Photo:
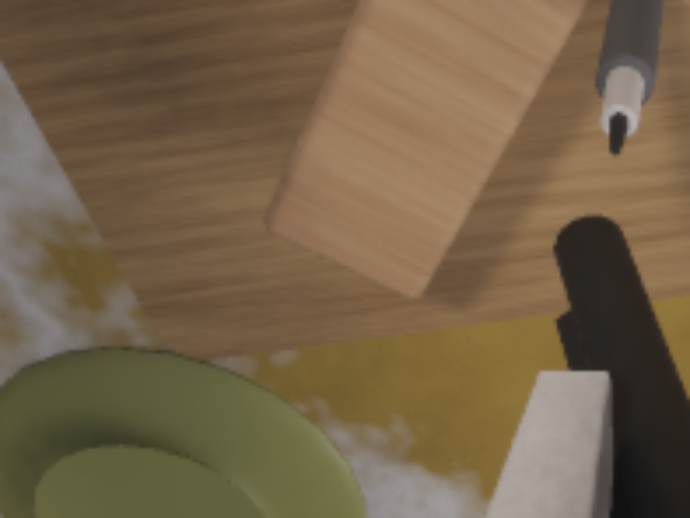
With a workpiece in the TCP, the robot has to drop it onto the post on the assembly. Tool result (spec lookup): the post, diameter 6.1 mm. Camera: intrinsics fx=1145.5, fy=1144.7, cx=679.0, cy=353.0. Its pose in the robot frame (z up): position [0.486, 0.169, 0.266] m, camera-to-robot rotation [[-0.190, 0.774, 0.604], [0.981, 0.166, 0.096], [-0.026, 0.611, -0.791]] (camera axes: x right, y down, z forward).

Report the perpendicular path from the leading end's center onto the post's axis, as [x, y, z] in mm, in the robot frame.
[-2.6, 1.4, 0.0]
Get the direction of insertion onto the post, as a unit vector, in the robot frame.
[0.00, 0.00, -1.00]
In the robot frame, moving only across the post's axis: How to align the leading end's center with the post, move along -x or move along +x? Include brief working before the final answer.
Move right ≈ 1.5 mm, along [-0.01, 1.00, 0.00]
Move farther from the camera ≈ -2.6 mm, along [1.00, 0.01, 0.00]
x: 1.5 × -0.01 + -2.6 × 1.0 = -2.6 mm
=> -x
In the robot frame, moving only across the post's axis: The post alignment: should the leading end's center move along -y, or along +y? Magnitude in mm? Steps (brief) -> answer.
Move right ≈ 1.5 mm, along [-0.01, 1.00, 0.00]
Move farther from the camera ≈ -2.6 mm, along [1.00, 0.01, 0.00]
y: 1.5 × 1.0 + -2.6 × 0.01 = 1.5 mm
=> +y, 1.5 mm
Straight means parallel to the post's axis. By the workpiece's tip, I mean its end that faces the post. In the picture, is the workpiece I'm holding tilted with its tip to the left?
Yes
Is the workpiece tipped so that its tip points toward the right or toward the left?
Its tip points toward the left.
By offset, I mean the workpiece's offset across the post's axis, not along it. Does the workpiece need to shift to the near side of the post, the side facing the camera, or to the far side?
near
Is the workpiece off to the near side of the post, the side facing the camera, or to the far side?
far
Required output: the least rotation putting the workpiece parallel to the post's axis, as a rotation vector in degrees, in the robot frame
[16, 2, 0]
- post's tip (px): (615, 149)
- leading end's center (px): (589, 245)
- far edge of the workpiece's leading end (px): (584, 275)
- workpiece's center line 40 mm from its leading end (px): (661, 453)
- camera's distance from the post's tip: 16.8 cm
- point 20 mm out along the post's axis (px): (604, 221)
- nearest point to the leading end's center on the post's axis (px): (603, 230)
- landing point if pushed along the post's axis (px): (602, 163)
